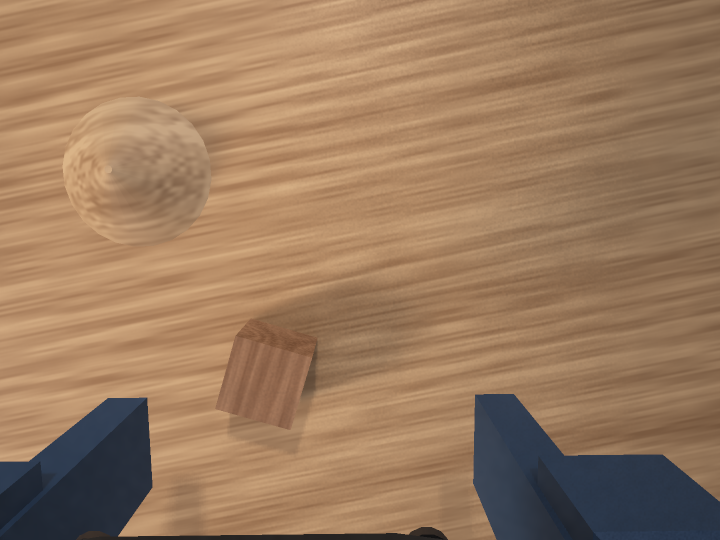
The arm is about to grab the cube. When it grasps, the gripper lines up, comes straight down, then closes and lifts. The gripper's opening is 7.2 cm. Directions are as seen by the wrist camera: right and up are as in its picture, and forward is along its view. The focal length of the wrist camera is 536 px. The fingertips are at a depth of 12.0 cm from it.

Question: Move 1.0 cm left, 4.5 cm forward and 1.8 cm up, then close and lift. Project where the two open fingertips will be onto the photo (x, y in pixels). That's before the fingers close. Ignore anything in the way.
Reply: (175, 334) and (409, 332)

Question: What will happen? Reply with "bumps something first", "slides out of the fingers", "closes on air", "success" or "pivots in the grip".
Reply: success

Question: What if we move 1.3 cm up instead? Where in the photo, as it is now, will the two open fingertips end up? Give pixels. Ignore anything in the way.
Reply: (151, 383) and (471, 379)

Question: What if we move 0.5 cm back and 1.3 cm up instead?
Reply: (142, 388) and (477, 384)

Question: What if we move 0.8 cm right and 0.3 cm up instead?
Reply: (185, 424) and (506, 421)

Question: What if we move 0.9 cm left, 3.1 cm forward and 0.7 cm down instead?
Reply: (160, 429) and (416, 426)
